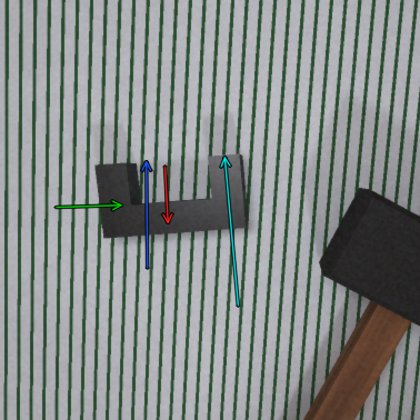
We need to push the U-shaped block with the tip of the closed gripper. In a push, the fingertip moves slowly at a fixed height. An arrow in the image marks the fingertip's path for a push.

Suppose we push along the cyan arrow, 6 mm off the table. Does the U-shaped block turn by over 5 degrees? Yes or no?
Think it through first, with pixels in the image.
The push goes from (238, 305) to (224, 157).
In the image, it goes mostly up.
The center of mass is at (175, 203).
The push's line passes right of the center of mass.
Pushing up, right of the center of mass, turns it counterclockwise.
Answer: Yes
